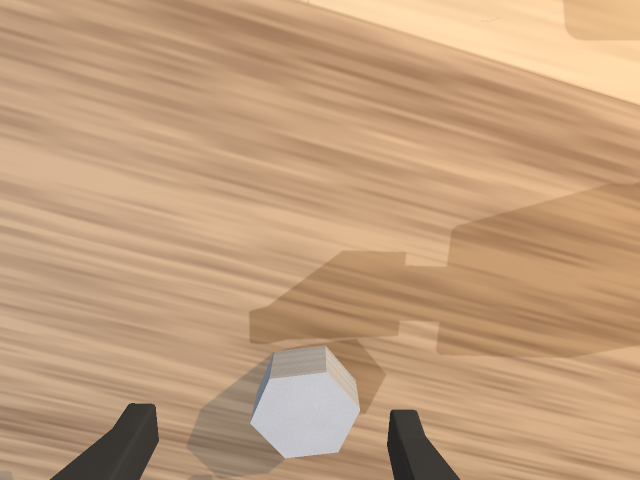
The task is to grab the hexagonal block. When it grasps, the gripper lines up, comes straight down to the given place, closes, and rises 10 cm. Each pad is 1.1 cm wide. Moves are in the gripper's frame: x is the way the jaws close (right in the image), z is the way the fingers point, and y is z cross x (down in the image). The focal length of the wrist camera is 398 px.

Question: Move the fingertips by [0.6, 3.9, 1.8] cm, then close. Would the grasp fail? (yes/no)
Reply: yes

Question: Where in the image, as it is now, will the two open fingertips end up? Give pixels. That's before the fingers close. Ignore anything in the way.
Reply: [203, 474] and [388, 478]

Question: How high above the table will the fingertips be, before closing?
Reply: 2.4 cm

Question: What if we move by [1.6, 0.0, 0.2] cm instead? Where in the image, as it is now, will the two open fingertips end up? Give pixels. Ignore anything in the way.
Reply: [215, 417] and [440, 422]

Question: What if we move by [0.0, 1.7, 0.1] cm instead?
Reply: [163, 468] and [383, 473]

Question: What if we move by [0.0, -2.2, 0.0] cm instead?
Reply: [151, 355] and [394, 361]

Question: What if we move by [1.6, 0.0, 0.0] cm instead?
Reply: [213, 423] and [442, 429]

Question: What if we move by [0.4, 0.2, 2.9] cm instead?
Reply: [201, 370] and [386, 375]
